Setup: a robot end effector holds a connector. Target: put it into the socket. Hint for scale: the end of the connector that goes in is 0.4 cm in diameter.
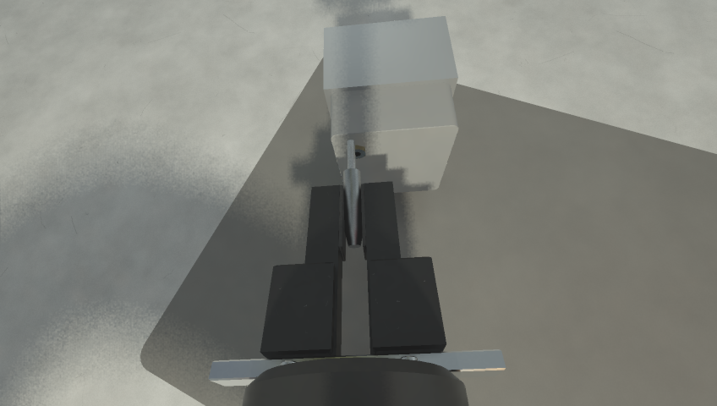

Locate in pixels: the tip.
x=350, y=141
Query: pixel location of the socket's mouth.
x=356, y=154
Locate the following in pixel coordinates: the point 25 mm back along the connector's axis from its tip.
x=352, y=185
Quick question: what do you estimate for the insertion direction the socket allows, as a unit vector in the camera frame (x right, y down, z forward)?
[-0.04, -0.92, 0.39]
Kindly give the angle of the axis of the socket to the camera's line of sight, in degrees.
58.4°
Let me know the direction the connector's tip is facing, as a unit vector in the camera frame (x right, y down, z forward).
[-0.04, -0.92, 0.39]
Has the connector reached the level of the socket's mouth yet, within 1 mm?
Yes
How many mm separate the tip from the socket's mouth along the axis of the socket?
0.2 mm
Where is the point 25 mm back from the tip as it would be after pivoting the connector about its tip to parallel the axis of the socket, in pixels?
x=352, y=185
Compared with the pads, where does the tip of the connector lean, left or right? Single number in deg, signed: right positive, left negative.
0.0
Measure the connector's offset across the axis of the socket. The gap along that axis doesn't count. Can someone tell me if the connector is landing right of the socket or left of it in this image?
It's landing left of it.
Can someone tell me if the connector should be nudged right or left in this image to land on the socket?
It should be nudged right.
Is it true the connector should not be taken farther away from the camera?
No
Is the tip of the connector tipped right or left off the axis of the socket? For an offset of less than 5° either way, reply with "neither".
neither
